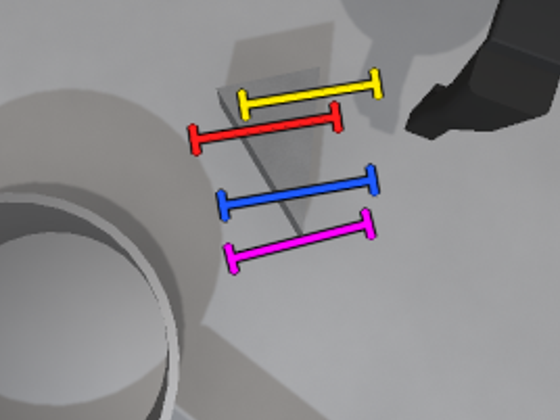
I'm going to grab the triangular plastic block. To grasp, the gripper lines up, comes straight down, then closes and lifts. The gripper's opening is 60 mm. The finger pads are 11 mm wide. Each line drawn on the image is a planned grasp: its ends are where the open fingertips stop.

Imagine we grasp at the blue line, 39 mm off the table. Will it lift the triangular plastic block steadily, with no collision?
No
